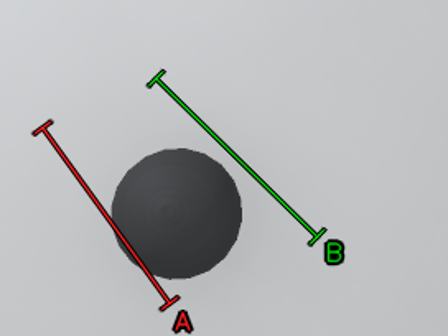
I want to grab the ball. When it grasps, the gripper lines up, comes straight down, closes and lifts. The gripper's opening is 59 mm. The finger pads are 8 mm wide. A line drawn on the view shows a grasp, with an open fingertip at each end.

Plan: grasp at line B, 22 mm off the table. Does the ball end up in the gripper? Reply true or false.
false
